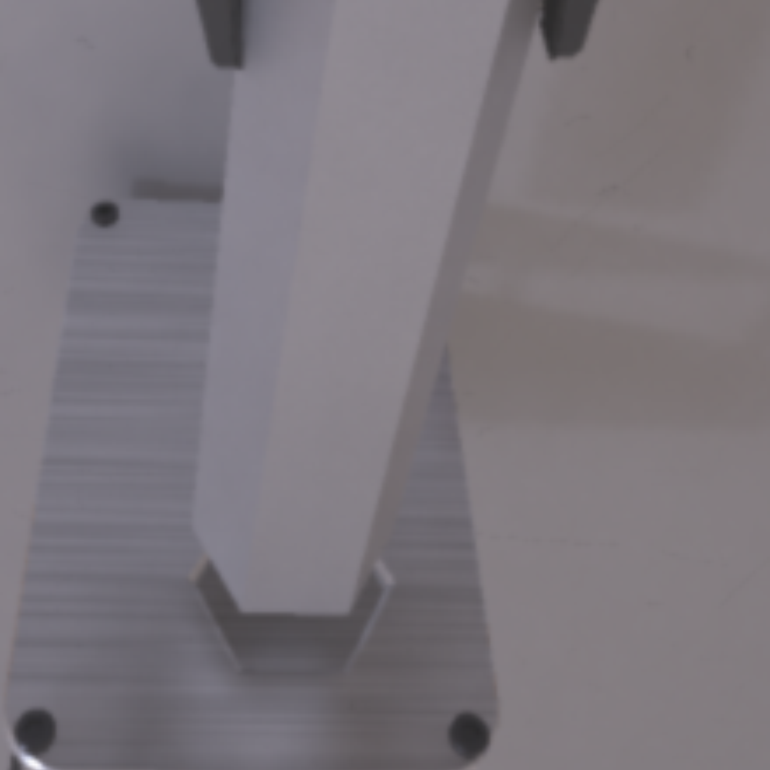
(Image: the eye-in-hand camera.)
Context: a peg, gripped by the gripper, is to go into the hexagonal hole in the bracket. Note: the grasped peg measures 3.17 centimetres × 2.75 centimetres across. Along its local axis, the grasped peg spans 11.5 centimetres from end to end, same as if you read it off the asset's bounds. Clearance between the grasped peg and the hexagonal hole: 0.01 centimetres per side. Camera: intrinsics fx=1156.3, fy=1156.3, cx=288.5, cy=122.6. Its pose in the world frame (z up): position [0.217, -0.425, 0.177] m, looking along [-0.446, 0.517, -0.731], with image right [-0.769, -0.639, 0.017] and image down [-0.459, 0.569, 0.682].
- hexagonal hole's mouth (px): [291, 580]
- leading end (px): [292, 530]
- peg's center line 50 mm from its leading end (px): [333, 313]
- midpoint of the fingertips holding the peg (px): [393, 48]
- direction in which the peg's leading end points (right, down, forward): [-0.11, 0.79, 0.61]
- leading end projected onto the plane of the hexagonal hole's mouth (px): [286, 568]

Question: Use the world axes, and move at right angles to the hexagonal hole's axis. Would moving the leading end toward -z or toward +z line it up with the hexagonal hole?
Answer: +z

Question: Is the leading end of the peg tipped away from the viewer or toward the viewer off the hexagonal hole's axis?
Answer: toward

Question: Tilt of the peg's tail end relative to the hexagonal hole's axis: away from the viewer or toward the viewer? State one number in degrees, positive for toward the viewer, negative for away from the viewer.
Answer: -5

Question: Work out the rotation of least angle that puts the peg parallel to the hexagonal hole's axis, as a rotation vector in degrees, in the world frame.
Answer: [-4, -3, 2]

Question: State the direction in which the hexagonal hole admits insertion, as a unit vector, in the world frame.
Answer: [-0.58, 0.81, 0.00]

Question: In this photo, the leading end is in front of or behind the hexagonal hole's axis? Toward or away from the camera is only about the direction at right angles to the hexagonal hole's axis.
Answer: behind

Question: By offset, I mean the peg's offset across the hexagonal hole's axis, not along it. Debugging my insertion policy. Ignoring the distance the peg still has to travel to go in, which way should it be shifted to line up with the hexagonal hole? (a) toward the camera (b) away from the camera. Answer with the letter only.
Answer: a
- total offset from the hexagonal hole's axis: 2.1 mm
